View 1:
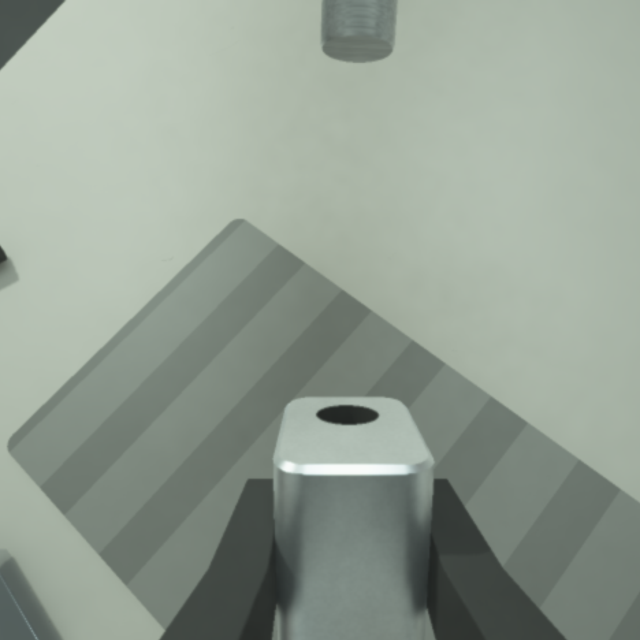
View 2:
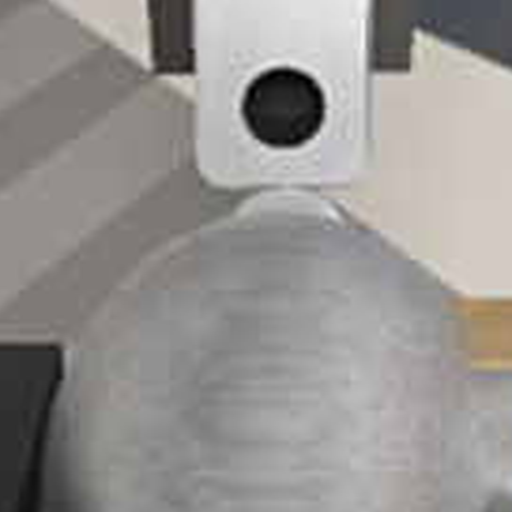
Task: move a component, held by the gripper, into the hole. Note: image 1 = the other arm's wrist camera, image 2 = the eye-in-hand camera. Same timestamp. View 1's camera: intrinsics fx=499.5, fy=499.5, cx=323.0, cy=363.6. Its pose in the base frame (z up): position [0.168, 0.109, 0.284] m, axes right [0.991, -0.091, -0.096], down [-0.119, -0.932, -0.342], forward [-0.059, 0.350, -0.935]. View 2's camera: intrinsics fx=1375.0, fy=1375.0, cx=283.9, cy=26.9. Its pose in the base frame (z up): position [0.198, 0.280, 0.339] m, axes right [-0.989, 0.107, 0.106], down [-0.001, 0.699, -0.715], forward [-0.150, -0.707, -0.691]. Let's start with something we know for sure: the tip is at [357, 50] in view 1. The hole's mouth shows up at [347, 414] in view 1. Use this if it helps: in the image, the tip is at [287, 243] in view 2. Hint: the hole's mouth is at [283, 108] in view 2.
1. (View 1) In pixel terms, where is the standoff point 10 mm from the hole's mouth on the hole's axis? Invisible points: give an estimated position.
[348, 368]
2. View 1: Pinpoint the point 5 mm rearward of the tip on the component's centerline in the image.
[358, 18]
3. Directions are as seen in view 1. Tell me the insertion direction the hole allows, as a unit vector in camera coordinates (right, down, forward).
[0.00, 0.97, 0.22]
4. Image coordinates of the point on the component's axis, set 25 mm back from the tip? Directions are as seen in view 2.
[282, 337]
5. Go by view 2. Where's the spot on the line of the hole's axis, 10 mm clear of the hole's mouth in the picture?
[285, 124]
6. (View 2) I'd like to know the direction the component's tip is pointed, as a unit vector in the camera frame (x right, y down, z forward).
[0.02, -0.19, 0.98]
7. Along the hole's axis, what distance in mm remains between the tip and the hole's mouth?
68.6 mm
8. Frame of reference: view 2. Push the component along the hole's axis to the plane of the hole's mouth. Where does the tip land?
[278, 92]
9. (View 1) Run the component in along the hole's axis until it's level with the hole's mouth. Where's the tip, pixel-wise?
[352, 418]
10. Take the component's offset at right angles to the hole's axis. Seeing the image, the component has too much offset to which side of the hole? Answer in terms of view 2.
The left
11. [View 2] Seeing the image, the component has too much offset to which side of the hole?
The left
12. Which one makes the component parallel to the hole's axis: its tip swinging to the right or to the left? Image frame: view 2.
left
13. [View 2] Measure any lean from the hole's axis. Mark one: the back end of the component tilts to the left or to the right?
left
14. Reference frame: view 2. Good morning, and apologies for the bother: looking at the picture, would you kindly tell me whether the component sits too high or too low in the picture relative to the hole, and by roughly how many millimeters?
Too high, by 2.6 mm
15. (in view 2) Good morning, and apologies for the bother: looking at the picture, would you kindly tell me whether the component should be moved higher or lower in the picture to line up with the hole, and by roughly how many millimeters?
Lower, by 2.6 mm
